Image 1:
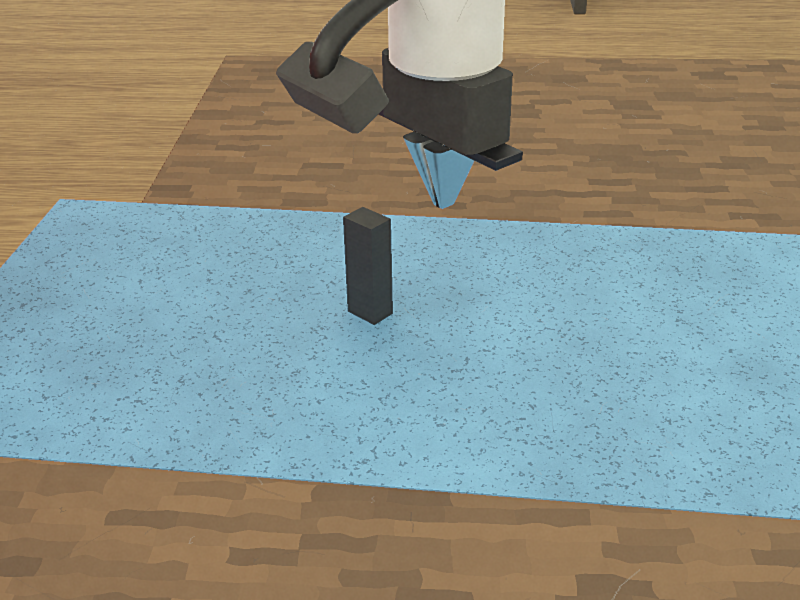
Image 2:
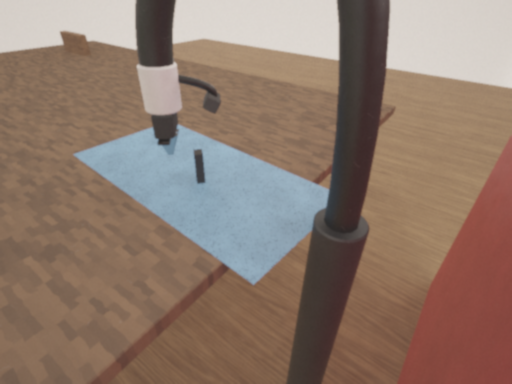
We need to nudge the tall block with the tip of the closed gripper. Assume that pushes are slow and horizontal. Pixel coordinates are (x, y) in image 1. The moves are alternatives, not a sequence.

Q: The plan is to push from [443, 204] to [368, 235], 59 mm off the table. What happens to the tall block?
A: It starts to tip over.

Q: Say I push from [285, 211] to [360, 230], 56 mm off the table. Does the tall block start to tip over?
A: Yes.
